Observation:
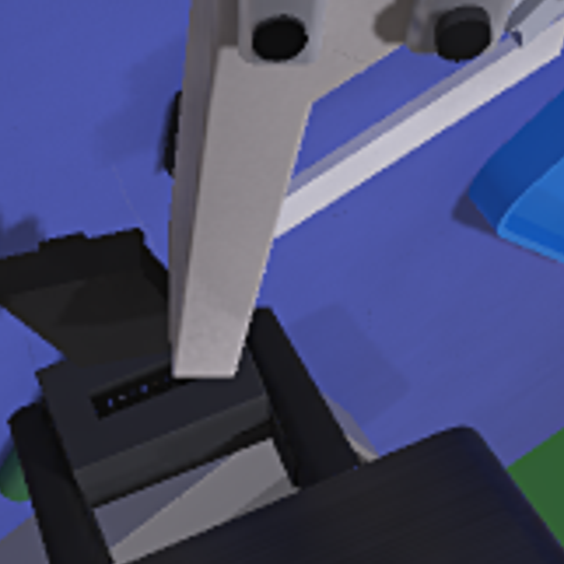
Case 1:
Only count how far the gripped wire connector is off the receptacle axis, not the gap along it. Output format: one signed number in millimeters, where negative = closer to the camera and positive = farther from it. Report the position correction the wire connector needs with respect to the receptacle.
5

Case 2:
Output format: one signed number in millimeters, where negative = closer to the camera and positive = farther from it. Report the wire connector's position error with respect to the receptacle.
-5

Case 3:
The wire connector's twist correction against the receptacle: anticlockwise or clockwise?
The twist correction is anticlockwise.

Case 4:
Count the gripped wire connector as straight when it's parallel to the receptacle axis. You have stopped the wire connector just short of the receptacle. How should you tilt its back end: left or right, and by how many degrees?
Right, 14°

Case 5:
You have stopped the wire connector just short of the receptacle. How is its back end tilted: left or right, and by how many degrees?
Left, 14°

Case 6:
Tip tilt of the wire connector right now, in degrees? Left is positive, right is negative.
-14°
